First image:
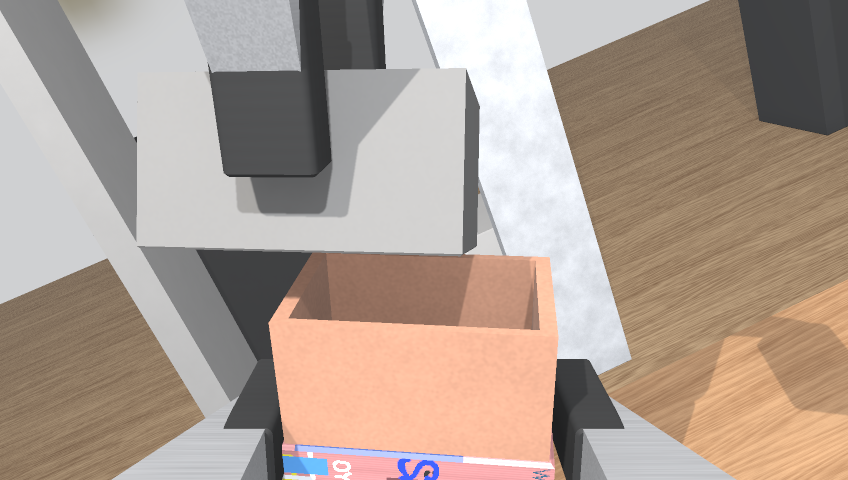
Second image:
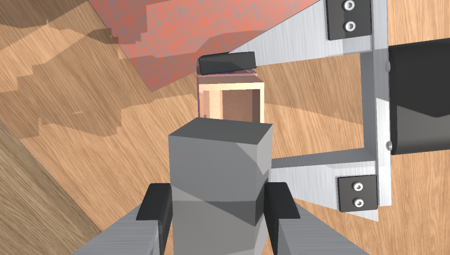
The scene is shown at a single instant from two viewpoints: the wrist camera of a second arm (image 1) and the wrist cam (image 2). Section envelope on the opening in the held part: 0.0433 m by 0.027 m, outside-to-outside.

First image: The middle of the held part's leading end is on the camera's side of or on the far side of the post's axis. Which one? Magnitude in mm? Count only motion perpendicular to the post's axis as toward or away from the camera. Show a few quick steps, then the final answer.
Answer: The first image: leading end at (325, 247), post at (420, 287)
The second image: leading end at (233, 176), post at (232, 135)
Let g be the gap along the axis, d the offset away from the first image's camera, and s the offset to the right in the first image
s ≈ -14.8 mm
In the first image it looks 6.6 mm out along the axis: 0.88 g + 0.47 d + 0.04 s = 6.6
In the second image it looks -4.8 mm across the axis (right is positive): -1.0 d + 0.08 s = -4.8
Solving: g = 6.2 mm, d = 3.6 mm
=> 3.6 mm to the far side
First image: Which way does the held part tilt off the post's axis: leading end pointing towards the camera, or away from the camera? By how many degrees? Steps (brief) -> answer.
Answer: If it were straight, the held part would be seen about 65° from end-on
It's seen about 87° from end-on
Its rear end leans 87 - 65 = 22° away from the camera, so its leading end points towards the camera
=> 22° towards
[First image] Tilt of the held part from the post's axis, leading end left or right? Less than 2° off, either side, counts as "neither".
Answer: Left
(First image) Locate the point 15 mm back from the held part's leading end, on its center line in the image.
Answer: (326, 153)
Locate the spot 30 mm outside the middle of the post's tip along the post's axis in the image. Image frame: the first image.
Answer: (416, 100)
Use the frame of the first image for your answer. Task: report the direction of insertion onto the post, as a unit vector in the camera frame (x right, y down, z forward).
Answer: [0.02, 0.91, 0.41]
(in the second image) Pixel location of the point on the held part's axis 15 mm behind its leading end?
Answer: (221, 193)
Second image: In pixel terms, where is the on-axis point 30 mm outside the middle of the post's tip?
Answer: (241, 161)
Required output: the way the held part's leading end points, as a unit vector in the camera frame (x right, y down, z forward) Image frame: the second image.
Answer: [0.32, -0.27, 0.91]
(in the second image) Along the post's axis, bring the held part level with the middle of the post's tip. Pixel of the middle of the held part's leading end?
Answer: (232, 170)
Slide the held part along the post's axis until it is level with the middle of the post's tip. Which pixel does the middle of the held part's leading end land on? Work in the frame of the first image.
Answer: (328, 282)
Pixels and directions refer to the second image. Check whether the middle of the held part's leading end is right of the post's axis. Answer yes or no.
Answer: No
